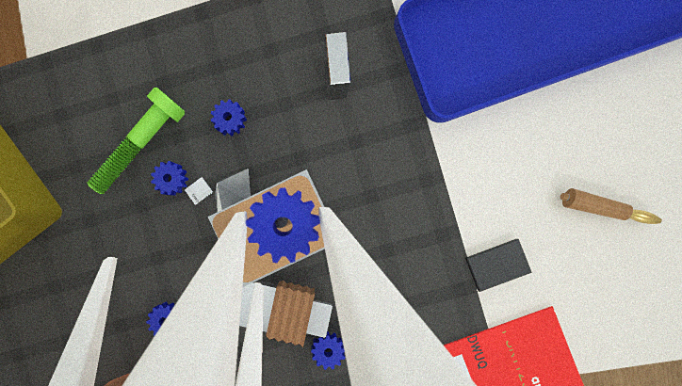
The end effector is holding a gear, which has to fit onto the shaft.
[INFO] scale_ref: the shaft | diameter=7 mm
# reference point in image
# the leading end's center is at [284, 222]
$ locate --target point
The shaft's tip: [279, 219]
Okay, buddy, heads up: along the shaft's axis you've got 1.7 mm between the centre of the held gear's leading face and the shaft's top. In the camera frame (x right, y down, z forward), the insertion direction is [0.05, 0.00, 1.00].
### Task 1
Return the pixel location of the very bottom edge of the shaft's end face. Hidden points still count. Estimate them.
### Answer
[279, 228]

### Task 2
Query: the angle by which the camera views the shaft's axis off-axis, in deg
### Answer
5

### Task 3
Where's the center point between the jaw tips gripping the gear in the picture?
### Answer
[282, 214]

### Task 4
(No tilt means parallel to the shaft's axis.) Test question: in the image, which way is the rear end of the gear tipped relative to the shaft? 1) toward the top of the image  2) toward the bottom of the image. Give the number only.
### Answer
2

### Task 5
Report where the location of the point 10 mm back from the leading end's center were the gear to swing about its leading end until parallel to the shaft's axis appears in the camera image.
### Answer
[282, 223]

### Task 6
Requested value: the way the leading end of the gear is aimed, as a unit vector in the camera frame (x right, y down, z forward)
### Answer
[0.03, -0.11, 0.99]

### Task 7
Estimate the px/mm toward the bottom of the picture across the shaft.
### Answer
2.5

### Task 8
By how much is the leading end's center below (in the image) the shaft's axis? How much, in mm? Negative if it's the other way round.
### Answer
1.3

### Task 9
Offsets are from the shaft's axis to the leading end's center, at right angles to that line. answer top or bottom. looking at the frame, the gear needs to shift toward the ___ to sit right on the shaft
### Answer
top

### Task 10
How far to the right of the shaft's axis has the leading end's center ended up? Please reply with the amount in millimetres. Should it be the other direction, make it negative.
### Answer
2.1

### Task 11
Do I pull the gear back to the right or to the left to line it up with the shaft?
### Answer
left

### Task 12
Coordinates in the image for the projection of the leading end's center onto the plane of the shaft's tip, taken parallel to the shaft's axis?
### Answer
[284, 222]

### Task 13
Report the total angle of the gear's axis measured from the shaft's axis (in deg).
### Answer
6

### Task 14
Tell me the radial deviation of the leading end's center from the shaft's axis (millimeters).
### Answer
2.5
